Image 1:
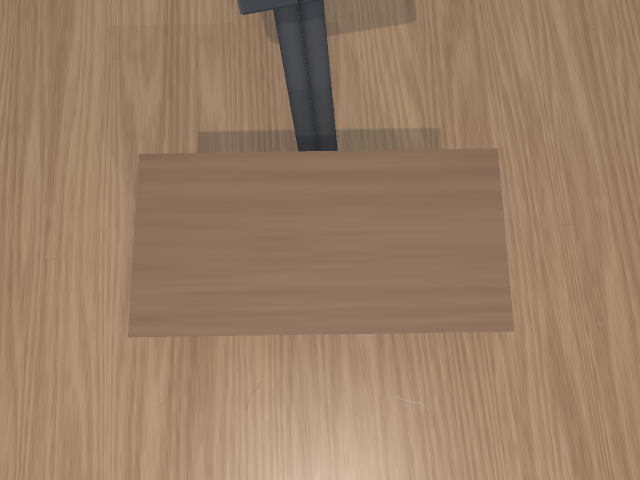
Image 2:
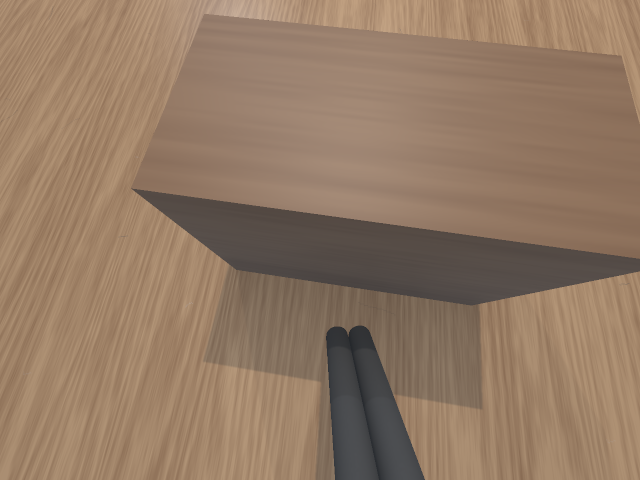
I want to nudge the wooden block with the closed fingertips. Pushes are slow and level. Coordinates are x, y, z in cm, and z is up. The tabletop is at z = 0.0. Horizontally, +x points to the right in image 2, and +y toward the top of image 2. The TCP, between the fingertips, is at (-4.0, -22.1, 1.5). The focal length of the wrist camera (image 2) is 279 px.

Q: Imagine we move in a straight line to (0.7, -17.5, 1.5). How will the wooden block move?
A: It slides, and turns counterclockwise by about 30° (seen from above).

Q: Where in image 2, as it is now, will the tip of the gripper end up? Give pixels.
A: (448, 231)

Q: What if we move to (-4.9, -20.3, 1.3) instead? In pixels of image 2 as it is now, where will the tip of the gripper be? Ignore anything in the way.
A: (325, 294)

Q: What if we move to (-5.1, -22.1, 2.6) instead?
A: (319, 337)

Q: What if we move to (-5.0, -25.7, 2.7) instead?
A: (324, 456)

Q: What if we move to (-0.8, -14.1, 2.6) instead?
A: (414, 153)

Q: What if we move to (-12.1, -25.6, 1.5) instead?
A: (130, 439)

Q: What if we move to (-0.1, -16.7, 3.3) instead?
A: (443, 196)
